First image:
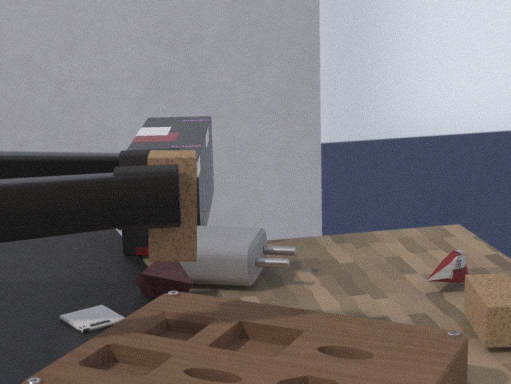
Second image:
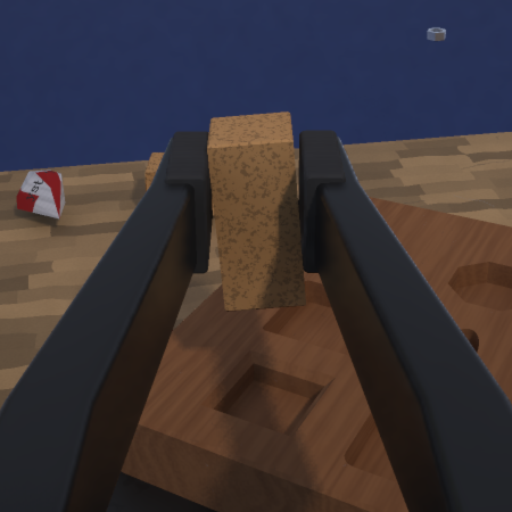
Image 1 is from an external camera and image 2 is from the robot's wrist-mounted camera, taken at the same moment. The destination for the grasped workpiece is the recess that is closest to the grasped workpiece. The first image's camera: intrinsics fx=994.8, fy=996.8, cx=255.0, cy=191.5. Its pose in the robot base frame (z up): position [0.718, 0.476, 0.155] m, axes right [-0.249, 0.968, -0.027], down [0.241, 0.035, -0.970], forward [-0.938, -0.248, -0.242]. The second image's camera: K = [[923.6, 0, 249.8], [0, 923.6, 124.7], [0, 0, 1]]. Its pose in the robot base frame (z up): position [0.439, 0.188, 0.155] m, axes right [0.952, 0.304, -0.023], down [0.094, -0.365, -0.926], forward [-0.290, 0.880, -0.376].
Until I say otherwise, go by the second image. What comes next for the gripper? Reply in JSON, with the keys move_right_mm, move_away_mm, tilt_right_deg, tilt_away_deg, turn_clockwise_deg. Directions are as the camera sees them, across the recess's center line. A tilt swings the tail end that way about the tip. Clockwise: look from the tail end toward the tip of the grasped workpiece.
{"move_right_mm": 0.5, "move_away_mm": -0.7, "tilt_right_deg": 4, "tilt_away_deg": -2, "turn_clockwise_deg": 29}
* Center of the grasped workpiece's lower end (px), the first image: [173, 256]
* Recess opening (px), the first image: [175, 325]
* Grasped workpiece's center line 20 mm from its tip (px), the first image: [173, 202]
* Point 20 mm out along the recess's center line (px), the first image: [172, 274]
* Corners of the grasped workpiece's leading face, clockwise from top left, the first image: [152, 251], [195, 250], [195, 261], [150, 261]
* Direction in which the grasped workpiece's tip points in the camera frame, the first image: [-0.01, 0.98, 0.18]
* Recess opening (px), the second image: [269, 390]
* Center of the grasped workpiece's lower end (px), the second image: [265, 289]
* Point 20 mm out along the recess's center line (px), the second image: [268, 317]
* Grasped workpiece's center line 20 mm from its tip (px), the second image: [257, 207]
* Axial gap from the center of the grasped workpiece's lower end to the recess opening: 27.0 mm
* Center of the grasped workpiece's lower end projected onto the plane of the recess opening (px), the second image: [267, 388]
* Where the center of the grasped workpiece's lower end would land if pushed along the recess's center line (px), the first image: [176, 324]
